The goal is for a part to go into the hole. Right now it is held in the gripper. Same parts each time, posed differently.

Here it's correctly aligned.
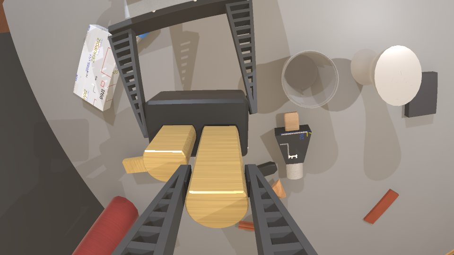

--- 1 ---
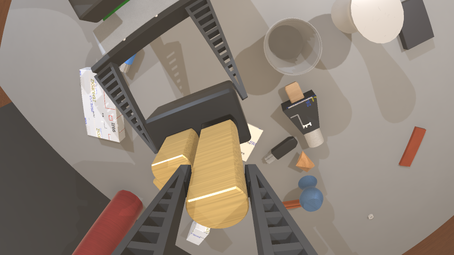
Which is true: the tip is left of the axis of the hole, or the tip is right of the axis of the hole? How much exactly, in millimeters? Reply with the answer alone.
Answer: 0 mm

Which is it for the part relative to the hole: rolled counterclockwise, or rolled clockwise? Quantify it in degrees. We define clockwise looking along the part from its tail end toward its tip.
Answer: 0°

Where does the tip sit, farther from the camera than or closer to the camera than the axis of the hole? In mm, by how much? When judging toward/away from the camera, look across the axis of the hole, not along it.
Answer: 0 mm

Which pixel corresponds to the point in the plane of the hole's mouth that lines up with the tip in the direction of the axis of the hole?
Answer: (219, 128)

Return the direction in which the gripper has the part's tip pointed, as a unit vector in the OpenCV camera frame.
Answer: [-0.02, -0.37, 0.93]

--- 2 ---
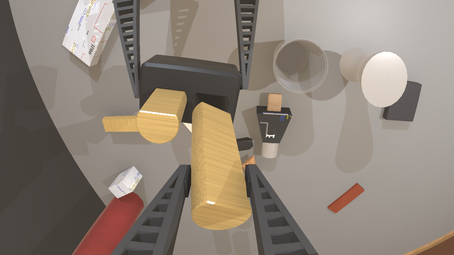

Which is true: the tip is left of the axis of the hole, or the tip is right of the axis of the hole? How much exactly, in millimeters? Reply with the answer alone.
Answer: Right, 1 mm

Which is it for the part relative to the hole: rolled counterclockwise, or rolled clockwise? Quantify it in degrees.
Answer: Clockwise, 20°

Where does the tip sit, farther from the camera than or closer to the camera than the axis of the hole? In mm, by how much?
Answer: Farther, 2 mm

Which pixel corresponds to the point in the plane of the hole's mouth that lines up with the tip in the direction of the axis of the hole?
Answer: (211, 107)

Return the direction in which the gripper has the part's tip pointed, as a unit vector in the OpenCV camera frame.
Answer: [-0.11, -0.59, 0.80]

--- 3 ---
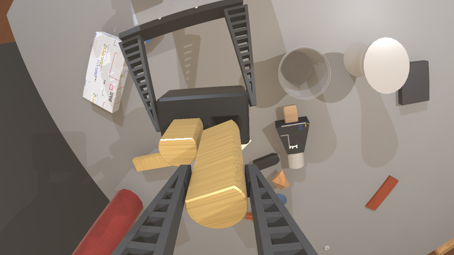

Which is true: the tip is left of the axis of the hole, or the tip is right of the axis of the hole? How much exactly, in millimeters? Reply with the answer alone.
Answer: Left, 2 mm

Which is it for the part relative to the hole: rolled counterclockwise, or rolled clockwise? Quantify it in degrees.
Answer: Counterclockwise, 19°

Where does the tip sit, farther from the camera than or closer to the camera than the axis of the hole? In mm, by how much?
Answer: Closer, 2 mm

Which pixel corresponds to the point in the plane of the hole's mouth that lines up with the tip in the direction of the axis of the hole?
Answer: (221, 123)

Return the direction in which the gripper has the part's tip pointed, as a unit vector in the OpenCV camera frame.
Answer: [0.00, -0.36, 0.93]

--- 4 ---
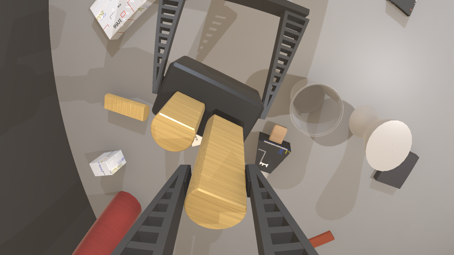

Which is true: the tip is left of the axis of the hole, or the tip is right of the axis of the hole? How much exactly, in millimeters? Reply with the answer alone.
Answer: 0 mm

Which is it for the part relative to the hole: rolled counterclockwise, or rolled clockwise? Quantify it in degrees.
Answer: 0°

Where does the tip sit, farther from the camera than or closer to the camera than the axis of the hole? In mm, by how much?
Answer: 0 mm

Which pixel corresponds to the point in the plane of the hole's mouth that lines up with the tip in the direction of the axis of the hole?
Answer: (224, 124)

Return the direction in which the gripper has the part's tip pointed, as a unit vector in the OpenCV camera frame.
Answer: [0.04, -0.42, 0.91]

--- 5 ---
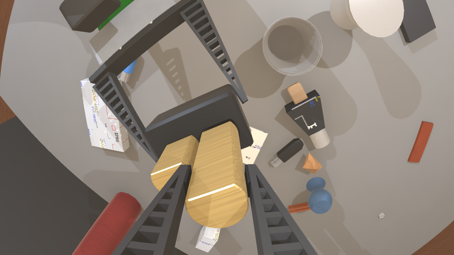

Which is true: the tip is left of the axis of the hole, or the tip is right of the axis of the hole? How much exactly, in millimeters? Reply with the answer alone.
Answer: 0 mm

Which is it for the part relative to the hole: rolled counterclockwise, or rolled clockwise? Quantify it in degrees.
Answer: 0°

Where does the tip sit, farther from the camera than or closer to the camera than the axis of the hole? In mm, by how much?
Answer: 0 mm

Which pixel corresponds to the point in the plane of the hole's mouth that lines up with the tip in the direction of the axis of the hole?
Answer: (220, 134)

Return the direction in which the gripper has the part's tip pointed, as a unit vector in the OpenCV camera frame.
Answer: [-0.01, -0.34, 0.94]

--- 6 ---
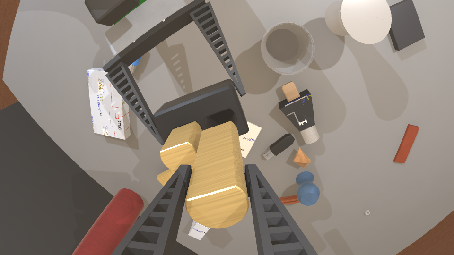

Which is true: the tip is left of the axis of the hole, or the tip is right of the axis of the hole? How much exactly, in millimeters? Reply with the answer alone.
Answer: 0 mm

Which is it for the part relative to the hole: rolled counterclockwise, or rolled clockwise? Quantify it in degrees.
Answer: 0°

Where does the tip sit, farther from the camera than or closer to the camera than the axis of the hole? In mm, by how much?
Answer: 0 mm

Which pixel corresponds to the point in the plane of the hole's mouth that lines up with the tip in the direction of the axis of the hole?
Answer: (220, 121)

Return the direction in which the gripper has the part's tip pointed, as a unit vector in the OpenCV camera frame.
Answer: [-0.01, -0.35, 0.94]

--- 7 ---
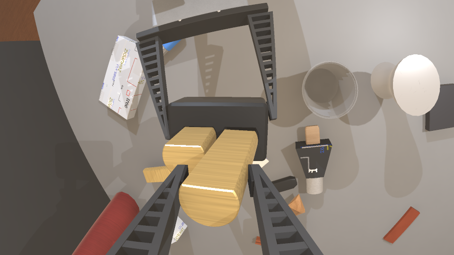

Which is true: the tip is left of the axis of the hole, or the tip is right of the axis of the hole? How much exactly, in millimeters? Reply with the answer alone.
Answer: 0 mm

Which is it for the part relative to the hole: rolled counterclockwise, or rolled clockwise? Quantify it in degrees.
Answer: 0°

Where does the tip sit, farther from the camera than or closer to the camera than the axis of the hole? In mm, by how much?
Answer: 0 mm

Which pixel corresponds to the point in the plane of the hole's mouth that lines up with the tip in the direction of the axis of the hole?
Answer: (239, 138)

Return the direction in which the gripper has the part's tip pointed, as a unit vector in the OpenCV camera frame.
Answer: [0.22, -0.28, 0.94]
